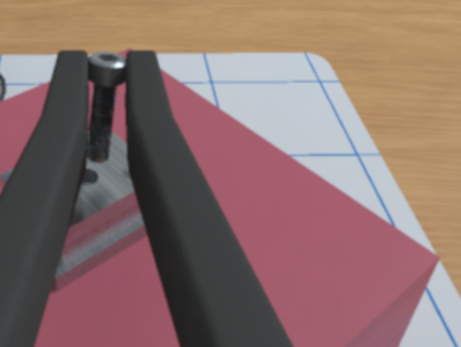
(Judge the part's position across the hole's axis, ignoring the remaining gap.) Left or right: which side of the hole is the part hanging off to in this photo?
right
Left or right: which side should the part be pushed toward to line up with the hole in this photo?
left
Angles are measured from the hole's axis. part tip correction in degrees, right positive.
6
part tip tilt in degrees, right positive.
-6
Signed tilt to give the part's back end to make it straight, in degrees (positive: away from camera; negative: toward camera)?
-13°
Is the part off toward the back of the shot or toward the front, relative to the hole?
Toward the front
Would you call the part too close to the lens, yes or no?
Yes
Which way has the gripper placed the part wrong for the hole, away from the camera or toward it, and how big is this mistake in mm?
Toward the camera, 1.0 mm.
